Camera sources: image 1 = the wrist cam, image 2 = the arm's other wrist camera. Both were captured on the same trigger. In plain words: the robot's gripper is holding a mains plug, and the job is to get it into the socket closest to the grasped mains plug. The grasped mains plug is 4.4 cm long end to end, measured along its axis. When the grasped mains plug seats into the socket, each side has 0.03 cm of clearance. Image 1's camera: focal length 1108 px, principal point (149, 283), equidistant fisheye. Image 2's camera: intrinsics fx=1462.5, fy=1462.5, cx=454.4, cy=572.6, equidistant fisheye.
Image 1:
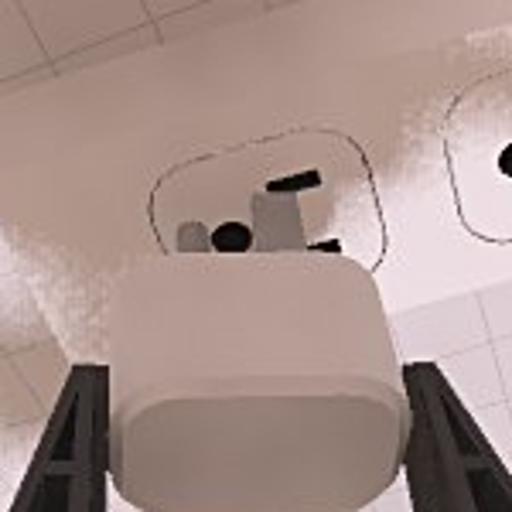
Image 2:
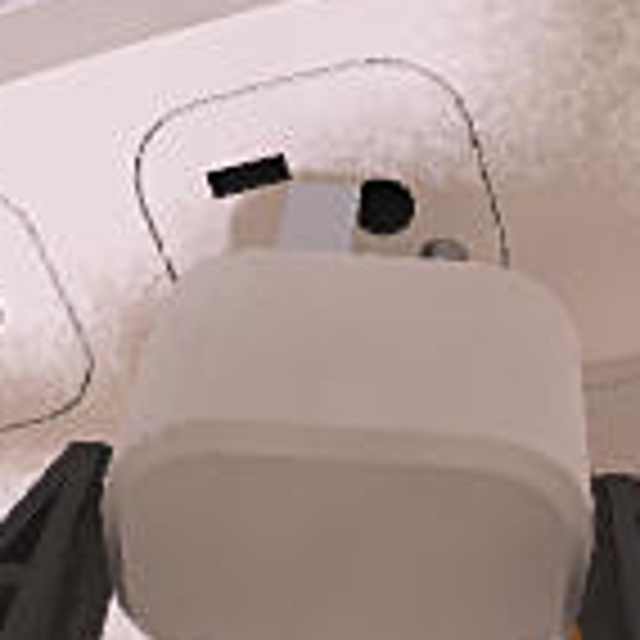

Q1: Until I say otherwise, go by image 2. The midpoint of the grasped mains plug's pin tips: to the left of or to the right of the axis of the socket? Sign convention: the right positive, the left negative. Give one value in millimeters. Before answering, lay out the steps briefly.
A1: Tip at (379, 252), socket at (321, 221)
Gap along the axis ≈ 2.9 mm
Pushed straight in, it lands at (381, 237)
Its miss has a component of 61.7 px to the right
Scale that way ≈ 10.68 px/mm
Offset = 61.7 / 10.68 = 5.8 mm
So: 5.8
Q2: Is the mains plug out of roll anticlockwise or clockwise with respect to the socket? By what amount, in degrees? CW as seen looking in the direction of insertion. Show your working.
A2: Across its tip, its midline runs from (291, 247) to (468, 259)
Matched to the socket, that would run from (295, 272) to (465, 233)
So it's rolled about 19° clockwise
So: clockwise, 19°
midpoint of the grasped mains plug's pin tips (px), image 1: (233, 232)
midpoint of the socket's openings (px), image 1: (270, 228)
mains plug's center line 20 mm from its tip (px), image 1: (244, 324)
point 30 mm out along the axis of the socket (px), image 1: (294, 369)
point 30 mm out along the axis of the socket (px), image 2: (286, 411)
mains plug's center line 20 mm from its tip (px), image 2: (365, 377)
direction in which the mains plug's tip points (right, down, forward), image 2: [0.02, -0.68, 0.73]
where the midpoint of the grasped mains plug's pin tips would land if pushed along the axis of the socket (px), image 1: (232, 220)
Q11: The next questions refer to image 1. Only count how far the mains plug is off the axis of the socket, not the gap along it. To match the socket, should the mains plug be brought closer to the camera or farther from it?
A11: Farther
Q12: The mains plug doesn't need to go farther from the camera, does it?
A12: Yes, it does.
